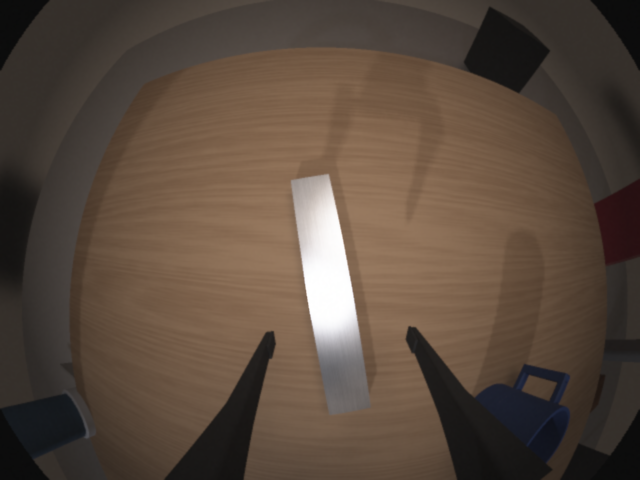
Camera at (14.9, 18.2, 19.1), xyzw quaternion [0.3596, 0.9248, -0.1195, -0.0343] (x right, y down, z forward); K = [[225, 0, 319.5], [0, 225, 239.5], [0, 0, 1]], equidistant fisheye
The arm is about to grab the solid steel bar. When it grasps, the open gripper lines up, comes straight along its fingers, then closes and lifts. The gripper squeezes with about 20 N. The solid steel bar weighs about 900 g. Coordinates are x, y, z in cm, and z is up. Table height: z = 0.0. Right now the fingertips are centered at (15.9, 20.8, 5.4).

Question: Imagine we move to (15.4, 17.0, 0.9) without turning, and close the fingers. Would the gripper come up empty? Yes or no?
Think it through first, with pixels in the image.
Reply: Open fingertips: (261, 289) and (361, 288)
Their height above the table: 0.9 cm
Way in: clear.
The fingers overlap it by 1.1 cm from their tips.
Width at the pads: 3.5 cm
Once gripped, the pads press on it about 5° from head-on.
Weight: about 900 g
Center of mass: (329, 294)
The pads can hold that.
Answer: No

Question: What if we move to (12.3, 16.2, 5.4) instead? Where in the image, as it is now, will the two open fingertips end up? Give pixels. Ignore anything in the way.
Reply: (270, 245) and (397, 243)

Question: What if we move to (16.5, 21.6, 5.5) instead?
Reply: (276, 353) and (408, 348)

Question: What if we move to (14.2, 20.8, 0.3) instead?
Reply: (303, 313) and (399, 309)
